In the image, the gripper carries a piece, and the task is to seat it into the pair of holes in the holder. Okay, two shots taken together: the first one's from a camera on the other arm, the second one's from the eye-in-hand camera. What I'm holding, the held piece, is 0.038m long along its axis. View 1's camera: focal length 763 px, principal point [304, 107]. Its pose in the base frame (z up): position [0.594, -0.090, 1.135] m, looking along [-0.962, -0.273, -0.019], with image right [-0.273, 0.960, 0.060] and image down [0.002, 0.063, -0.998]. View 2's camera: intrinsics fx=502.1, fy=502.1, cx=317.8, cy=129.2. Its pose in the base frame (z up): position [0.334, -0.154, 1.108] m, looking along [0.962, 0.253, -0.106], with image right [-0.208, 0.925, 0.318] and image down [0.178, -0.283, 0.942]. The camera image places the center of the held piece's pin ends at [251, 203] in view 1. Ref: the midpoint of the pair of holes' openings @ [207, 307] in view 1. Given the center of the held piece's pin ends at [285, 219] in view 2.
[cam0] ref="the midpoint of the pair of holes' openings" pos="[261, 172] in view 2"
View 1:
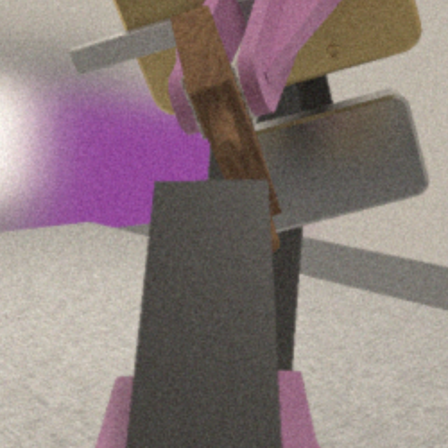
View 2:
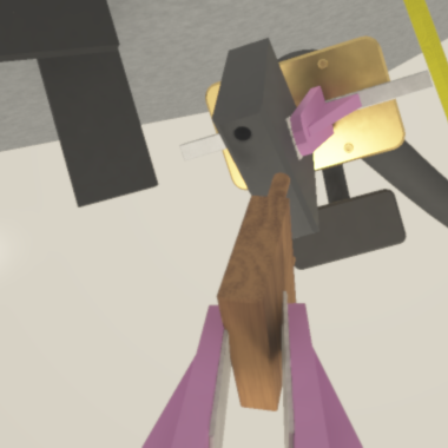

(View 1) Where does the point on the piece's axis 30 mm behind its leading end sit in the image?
[222, 101]

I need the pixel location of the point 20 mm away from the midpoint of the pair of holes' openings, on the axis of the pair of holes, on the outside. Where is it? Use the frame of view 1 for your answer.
[209, 214]

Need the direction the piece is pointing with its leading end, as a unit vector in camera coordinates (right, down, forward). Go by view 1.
[0.26, 0.62, -0.74]

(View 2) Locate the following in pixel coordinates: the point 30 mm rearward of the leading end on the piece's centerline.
[259, 325]

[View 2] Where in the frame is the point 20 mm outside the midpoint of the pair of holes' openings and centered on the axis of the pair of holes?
[257, 220]

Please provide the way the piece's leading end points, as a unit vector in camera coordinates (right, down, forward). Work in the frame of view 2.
[0.13, -0.58, 0.80]

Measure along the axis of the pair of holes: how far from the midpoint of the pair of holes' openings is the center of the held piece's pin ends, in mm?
22.2 mm

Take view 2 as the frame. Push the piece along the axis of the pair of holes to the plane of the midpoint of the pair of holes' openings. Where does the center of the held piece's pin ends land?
[285, 167]

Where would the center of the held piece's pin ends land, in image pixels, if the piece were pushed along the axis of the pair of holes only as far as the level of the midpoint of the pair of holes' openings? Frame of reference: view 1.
[254, 304]

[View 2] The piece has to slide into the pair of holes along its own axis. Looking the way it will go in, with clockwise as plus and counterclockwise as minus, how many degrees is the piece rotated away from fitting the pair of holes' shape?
+17°

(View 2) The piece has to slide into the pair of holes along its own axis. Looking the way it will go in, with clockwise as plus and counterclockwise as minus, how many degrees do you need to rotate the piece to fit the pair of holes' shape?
-17°

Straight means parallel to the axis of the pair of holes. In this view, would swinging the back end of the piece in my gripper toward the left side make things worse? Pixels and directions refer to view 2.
Yes

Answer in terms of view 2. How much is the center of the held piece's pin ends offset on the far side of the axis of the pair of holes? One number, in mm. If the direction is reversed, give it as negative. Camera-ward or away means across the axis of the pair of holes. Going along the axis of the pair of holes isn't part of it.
-2.5

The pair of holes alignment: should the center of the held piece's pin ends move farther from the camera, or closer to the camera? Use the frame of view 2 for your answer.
farther

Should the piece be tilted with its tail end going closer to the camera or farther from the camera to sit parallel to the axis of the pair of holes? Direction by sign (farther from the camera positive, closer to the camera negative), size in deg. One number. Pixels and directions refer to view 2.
-4

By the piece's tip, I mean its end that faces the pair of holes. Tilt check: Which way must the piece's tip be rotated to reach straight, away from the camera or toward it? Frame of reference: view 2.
The tip must be rotated 4° away from the camera.

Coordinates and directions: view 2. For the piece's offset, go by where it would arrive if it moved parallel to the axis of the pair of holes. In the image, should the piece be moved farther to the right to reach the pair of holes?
No

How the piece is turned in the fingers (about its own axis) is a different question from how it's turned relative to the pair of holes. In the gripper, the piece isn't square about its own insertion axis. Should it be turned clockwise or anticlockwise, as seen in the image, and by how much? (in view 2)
clockwise, 5°

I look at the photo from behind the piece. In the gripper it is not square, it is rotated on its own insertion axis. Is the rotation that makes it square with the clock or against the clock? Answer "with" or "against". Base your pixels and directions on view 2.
with
